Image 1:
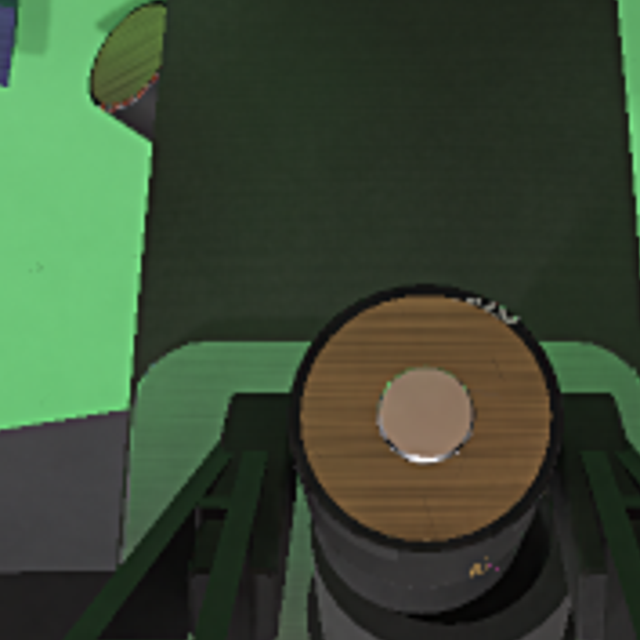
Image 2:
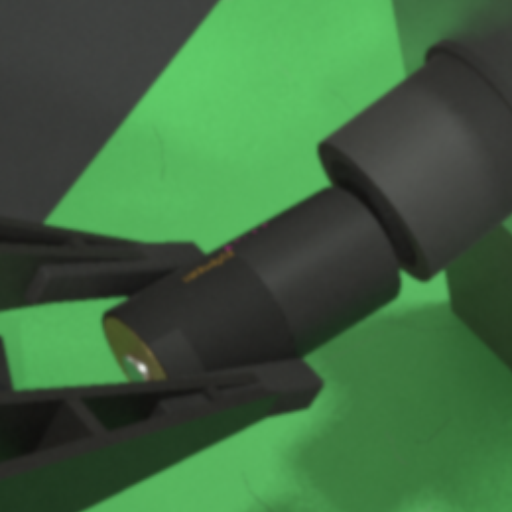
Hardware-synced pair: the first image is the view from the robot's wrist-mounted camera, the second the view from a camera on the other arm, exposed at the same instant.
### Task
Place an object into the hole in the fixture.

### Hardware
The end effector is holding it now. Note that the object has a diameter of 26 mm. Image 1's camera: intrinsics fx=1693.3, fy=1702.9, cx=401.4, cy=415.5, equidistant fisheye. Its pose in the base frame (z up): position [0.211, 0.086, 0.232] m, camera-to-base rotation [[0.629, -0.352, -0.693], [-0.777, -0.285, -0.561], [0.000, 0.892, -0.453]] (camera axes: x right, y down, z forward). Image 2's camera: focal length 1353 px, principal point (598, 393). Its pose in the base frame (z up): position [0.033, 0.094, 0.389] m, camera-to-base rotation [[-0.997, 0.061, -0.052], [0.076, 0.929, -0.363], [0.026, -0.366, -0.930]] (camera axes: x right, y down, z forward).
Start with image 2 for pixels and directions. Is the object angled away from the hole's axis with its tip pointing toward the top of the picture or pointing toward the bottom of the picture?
down
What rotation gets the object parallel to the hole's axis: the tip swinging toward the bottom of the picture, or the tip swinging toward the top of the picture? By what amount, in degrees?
up, 6°
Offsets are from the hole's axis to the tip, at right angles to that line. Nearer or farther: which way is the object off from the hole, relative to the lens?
Nearer
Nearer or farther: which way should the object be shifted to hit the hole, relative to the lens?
Farther
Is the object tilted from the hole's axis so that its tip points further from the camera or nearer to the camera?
further
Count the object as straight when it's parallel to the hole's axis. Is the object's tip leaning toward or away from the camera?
It's leaning away from the camera.
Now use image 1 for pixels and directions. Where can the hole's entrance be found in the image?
(448, 525)
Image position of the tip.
(420, 507)
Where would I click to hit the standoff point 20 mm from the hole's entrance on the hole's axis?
(452, 456)
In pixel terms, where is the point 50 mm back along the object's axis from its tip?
(425, 416)
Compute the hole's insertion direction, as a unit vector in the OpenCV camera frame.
[0.00, 0.45, 0.89]
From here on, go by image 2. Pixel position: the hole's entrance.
(373, 213)
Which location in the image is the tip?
(360, 244)
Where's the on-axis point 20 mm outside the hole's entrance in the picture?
(295, 274)
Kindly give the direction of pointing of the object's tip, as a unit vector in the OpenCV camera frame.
[0.70, -0.52, 0.49]
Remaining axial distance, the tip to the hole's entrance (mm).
6.4 mm
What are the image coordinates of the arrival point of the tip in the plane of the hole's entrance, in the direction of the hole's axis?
(385, 224)
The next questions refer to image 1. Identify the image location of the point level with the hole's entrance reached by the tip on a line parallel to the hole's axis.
(419, 528)
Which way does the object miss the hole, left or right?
left
